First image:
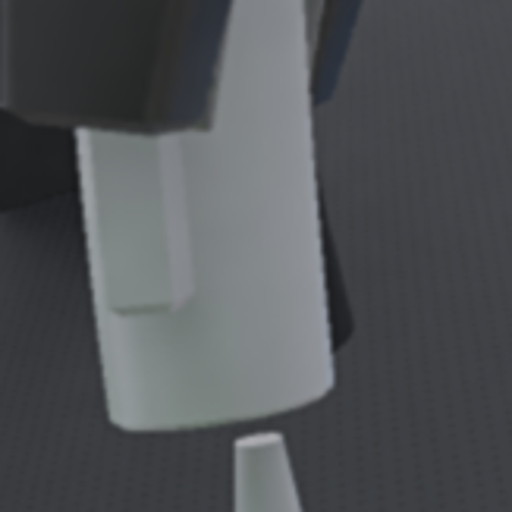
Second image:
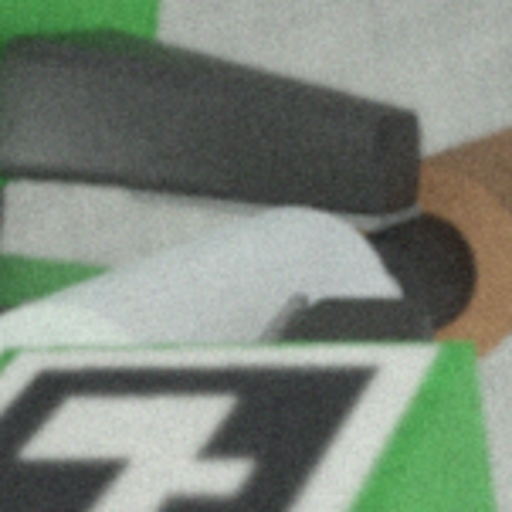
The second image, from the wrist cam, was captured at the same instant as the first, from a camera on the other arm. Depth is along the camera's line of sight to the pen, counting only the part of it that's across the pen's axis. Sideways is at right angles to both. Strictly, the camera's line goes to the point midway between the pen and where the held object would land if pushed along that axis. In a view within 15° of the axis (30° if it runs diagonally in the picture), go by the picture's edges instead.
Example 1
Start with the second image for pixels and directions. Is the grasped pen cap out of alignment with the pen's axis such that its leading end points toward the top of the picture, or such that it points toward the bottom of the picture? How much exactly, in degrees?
0°
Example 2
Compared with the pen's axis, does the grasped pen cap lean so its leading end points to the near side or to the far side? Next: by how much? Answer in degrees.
0°
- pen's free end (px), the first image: (258, 440)
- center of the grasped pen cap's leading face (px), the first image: (222, 403)
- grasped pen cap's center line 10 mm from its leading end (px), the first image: (201, 213)
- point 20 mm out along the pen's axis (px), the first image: (221, 62)
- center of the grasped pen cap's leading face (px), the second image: (298, 308)
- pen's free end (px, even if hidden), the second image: (333, 322)
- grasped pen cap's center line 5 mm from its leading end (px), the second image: (268, 325)
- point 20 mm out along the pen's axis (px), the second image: (203, 400)
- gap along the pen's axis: 2.4 mm
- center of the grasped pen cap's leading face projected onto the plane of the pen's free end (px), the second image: (312, 301)
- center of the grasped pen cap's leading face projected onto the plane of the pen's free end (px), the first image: (228, 447)
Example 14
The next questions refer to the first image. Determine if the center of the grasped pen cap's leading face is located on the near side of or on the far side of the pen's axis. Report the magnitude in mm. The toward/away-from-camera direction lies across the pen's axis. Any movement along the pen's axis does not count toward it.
0.7 mm to the near side
